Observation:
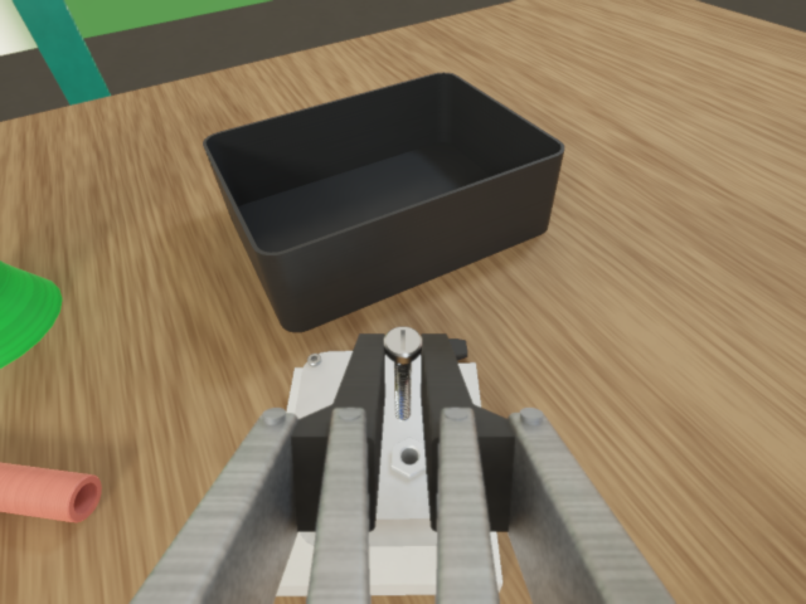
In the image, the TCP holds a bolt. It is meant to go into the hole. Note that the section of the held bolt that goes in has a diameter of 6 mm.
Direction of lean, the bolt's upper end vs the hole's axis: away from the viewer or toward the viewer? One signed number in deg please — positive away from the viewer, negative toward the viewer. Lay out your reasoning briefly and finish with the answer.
Lower end at x=403, y=414
30 mm back along its center line: x=403, y=366
If it were straight, that would be at x=398, y=366
The difference has a component of 0.6 px toward the viewer
At about 2.58 px/mm, that's 0.6 / 2.58 = 0.2 mm
Its upper end leans asin(0.2 / 30) = 0° that way
Answer: 0

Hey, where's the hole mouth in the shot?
x=409, y=455

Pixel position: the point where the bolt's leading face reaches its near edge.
x=403, y=421

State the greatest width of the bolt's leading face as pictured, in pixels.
16

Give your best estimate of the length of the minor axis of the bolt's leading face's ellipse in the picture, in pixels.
14

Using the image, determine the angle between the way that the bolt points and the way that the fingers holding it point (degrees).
59

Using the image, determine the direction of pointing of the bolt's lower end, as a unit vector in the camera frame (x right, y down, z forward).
[0.00, 0.68, 0.73]

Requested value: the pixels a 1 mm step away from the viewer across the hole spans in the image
2.3

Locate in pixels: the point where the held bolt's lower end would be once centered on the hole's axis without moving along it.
x=406, y=414

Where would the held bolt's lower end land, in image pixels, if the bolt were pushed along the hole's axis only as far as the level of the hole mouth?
x=406, y=455

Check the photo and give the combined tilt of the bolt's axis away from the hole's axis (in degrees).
3
